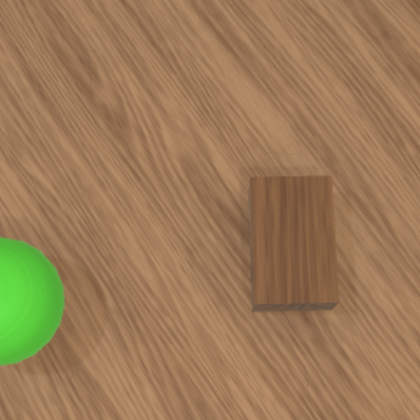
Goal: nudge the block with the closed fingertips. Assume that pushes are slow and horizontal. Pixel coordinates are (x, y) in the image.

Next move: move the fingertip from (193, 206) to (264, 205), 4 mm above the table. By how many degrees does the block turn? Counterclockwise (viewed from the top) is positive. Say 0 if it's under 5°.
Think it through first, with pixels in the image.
In the image, it goes mostly right.
The center of mass is at (291, 244). Projected to the push's height, it's at (290, 248).
The push's line passes above the center of mass.
Pushing right, above the center of mass, turns it clockwise.
Answer: -17
